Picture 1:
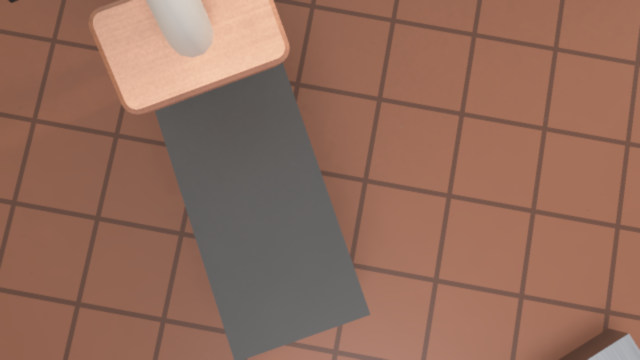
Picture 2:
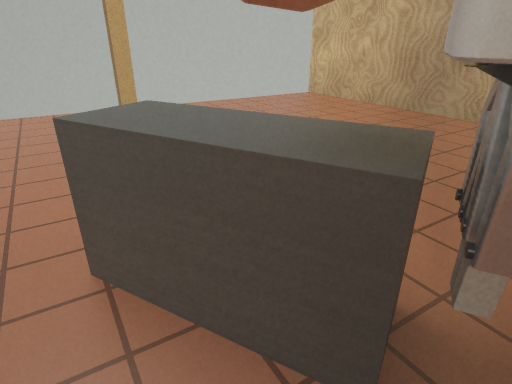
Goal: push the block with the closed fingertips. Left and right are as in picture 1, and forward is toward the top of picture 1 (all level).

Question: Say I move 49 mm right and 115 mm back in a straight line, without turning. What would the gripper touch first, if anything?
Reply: The block
